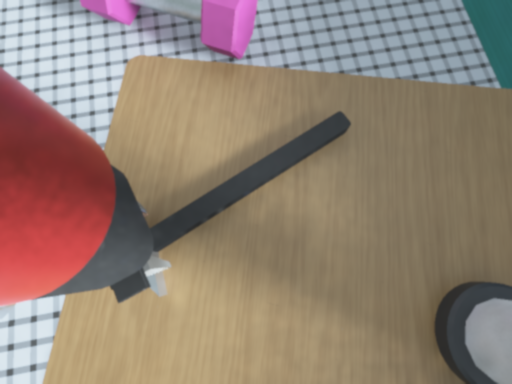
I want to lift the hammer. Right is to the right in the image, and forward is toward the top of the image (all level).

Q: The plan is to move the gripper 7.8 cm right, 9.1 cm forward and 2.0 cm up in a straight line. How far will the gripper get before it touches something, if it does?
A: All the way
